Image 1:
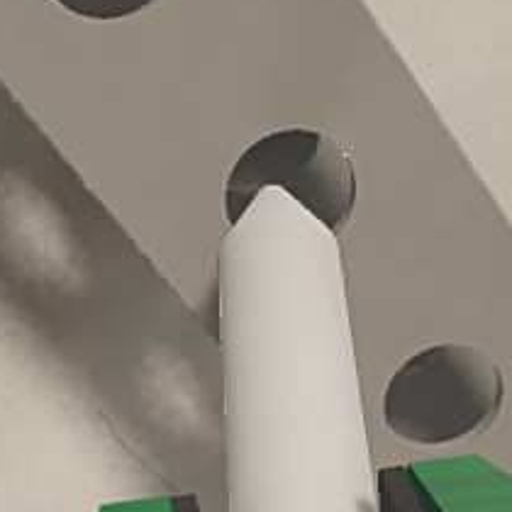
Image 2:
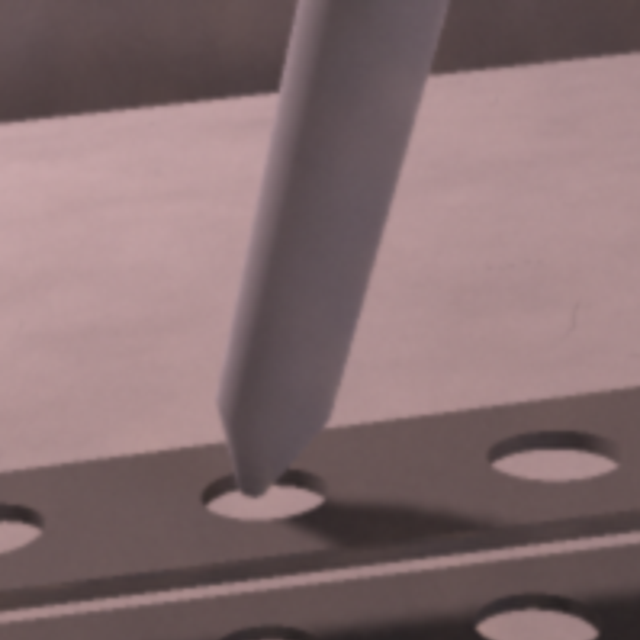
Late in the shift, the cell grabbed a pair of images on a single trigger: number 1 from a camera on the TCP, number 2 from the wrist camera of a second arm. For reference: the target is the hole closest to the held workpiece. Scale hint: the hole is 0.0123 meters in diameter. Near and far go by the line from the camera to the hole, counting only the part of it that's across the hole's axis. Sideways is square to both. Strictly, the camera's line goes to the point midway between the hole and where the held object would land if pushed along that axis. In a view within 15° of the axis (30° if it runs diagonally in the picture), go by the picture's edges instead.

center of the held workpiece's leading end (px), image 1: [271, 196]
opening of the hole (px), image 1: [290, 195]
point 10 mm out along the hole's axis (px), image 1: [310, 232]
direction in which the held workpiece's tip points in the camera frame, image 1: [0.02, -0.74, 0.67]
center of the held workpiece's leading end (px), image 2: [252, 489]
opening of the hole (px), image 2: [264, 492]
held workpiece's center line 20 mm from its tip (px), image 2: [299, 297]
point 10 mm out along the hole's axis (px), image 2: [263, 392]
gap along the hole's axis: 1.1 mm
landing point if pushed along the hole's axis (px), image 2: [252, 500]
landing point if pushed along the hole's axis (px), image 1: [269, 193]
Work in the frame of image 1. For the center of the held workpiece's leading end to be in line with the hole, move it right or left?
right
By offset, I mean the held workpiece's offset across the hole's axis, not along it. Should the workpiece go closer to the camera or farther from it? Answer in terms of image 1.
Farther
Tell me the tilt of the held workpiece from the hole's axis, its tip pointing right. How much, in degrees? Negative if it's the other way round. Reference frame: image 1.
12
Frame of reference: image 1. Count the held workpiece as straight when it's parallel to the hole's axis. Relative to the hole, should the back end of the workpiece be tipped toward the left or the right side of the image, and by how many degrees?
Toward the right side, 12 degrees
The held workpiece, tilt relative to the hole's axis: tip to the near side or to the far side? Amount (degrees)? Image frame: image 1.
13° to the near side
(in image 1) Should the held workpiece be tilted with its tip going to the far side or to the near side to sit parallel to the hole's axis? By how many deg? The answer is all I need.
13° to the far side
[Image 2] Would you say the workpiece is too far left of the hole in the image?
Yes
